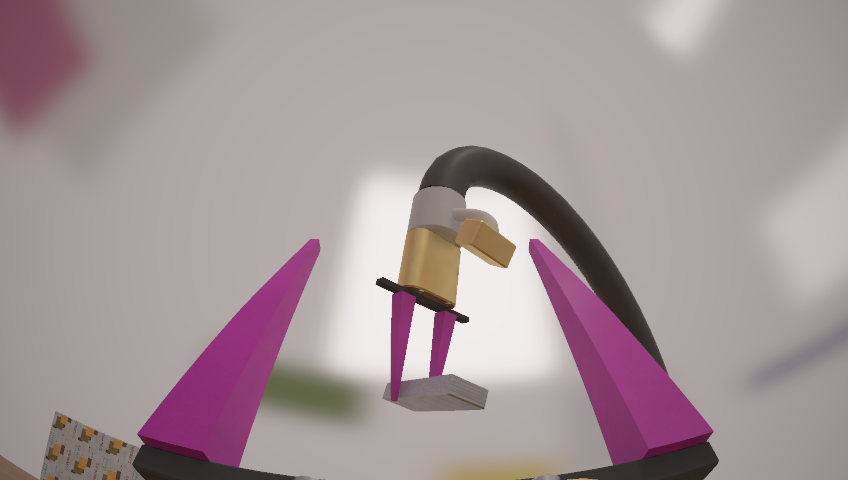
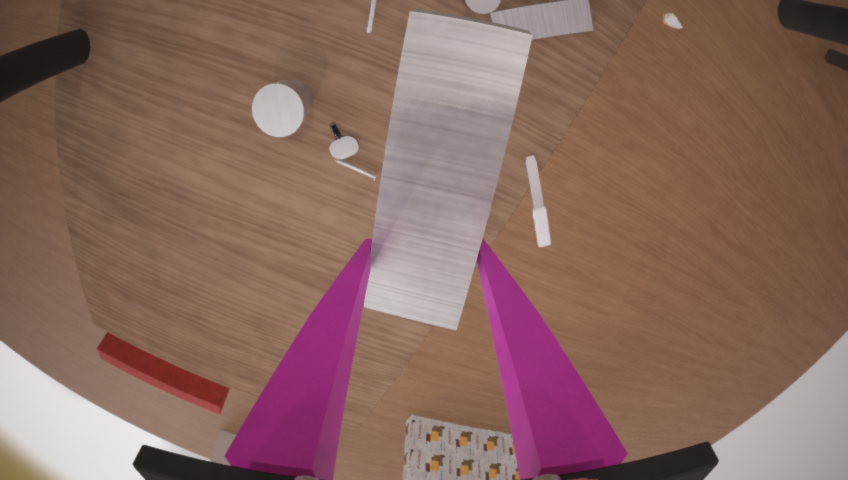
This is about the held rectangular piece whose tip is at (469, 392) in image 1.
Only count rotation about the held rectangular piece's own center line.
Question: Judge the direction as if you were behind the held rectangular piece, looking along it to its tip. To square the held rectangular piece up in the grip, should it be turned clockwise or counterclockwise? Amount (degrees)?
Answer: 10° clockwise
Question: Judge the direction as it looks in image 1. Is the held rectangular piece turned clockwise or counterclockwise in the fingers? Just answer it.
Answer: clockwise
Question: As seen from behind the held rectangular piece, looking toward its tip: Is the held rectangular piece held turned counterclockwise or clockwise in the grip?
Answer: counterclockwise
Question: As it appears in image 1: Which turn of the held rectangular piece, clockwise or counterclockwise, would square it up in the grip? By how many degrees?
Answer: 10° counterclockwise
